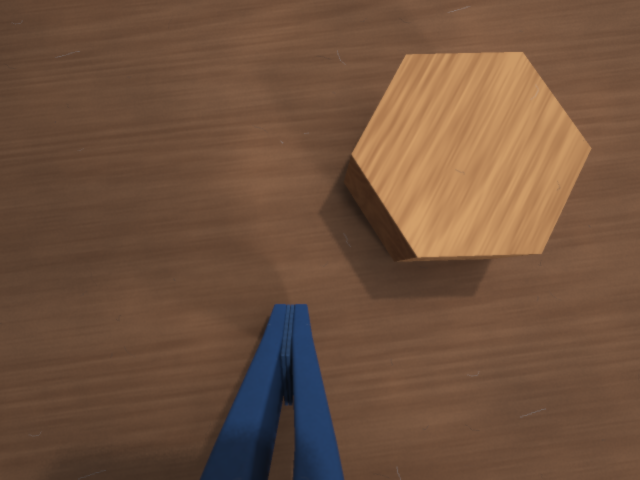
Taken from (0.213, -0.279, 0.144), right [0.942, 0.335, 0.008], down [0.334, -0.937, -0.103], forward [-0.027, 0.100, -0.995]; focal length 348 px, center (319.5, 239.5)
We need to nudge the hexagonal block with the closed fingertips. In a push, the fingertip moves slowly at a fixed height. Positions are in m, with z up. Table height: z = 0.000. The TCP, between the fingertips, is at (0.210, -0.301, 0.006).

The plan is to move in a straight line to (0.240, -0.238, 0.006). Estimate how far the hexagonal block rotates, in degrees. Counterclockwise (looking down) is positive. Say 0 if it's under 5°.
0

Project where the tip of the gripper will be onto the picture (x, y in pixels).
(415, 202)

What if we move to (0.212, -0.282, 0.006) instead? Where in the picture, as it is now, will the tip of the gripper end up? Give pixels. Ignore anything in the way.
(313, 282)

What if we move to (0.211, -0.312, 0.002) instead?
(284, 353)
